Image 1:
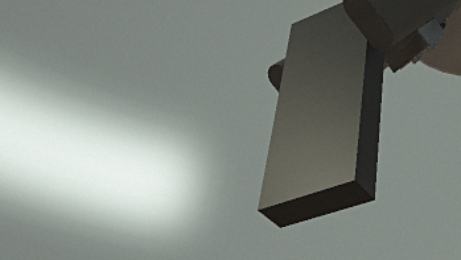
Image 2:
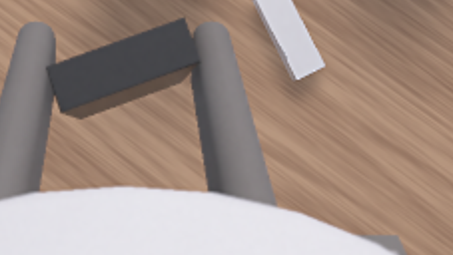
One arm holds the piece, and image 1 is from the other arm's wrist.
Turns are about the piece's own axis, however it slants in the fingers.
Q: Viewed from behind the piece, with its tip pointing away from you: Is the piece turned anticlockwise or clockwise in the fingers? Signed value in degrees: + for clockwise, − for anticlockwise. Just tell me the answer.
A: -20
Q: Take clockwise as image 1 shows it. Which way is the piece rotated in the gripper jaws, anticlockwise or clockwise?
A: Clockwise
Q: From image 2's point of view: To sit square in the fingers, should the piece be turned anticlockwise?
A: No
